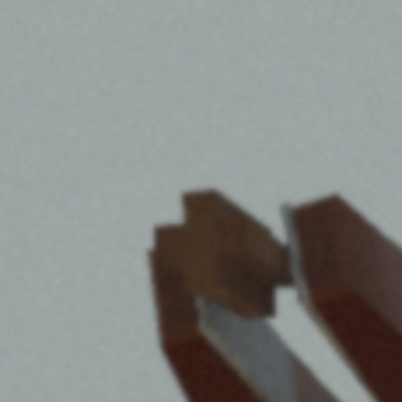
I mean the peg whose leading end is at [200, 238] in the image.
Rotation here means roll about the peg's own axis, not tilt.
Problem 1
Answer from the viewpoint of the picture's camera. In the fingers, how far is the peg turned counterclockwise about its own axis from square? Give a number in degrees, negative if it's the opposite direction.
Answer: -11
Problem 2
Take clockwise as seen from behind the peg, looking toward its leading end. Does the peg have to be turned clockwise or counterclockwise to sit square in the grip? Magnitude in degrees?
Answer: Clockwise, 11°
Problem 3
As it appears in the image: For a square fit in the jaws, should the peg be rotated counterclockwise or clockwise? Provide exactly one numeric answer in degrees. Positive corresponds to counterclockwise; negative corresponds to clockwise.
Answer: 11
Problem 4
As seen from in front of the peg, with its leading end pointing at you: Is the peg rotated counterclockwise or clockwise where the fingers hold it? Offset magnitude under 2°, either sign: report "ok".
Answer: Clockwise
